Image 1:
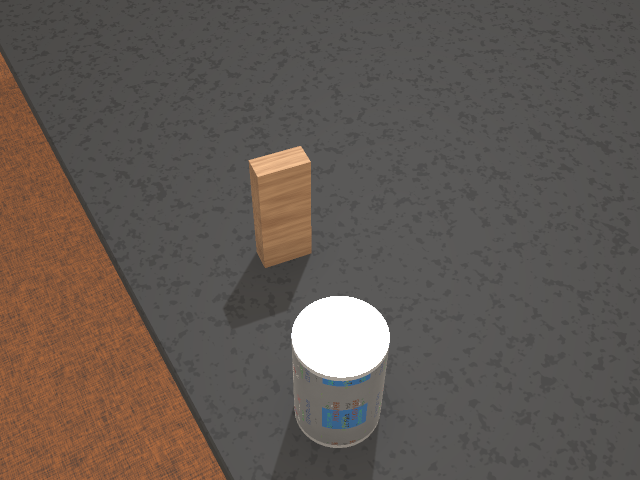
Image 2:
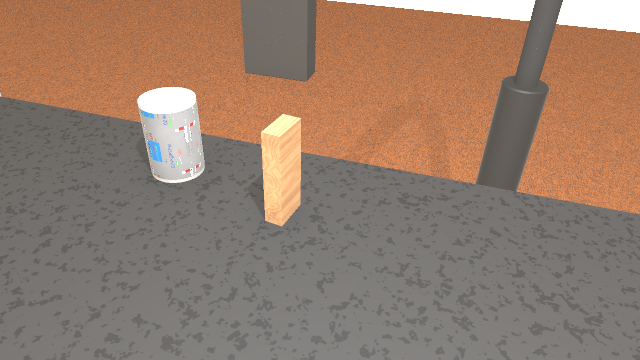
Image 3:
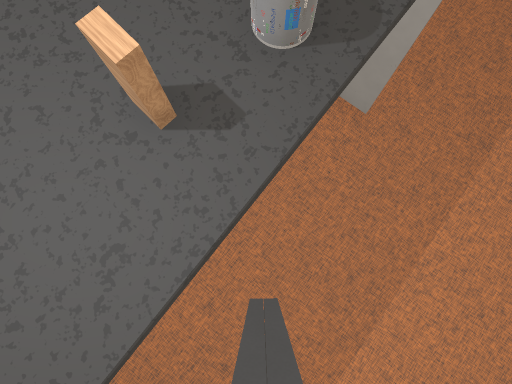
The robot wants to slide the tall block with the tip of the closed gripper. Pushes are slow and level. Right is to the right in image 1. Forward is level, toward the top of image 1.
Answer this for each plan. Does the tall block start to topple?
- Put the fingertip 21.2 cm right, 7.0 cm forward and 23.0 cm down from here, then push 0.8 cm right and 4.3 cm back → No
